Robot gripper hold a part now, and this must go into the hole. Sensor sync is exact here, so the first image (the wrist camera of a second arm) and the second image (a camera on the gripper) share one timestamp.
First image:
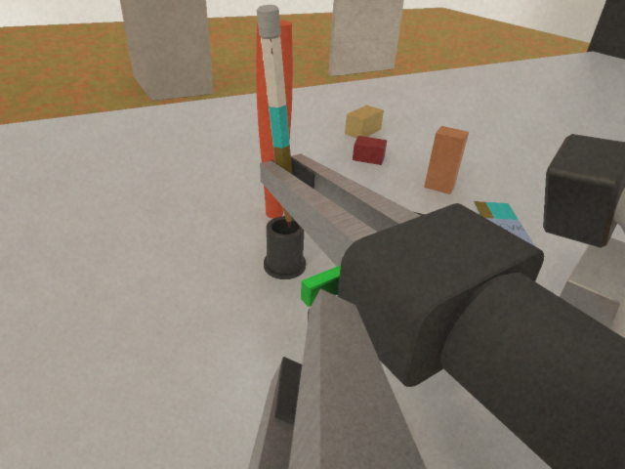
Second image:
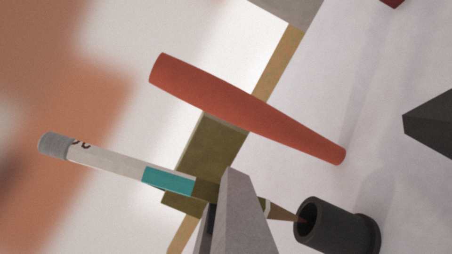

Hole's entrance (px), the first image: (285, 226)
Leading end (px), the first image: (289, 227)
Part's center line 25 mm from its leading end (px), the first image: (286, 191)
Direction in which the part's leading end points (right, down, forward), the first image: [0.05, 0.77, 0.63]
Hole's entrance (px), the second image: (306, 218)
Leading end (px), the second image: (306, 221)
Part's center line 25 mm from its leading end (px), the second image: (256, 206)
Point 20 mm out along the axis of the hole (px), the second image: (269, 202)
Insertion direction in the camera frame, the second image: [0.90, 0.42, 0.13]
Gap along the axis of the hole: 1.4 mm
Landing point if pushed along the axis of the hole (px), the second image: (309, 222)
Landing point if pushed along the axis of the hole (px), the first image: (289, 229)
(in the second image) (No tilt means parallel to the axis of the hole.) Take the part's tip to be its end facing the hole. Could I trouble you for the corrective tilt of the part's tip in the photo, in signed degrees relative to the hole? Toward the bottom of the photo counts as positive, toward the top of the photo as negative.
+6°
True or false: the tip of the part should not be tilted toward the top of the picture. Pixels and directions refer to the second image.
True
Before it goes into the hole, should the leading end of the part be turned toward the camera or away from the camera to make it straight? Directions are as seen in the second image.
away
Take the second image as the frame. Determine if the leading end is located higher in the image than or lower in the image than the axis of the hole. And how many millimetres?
1.2 mm lower
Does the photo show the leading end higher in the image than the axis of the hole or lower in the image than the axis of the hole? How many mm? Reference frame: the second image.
1.2 mm lower
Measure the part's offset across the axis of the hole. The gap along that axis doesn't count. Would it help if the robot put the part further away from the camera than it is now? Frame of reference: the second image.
Yes
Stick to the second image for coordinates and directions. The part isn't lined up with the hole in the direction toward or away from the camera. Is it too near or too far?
Too near
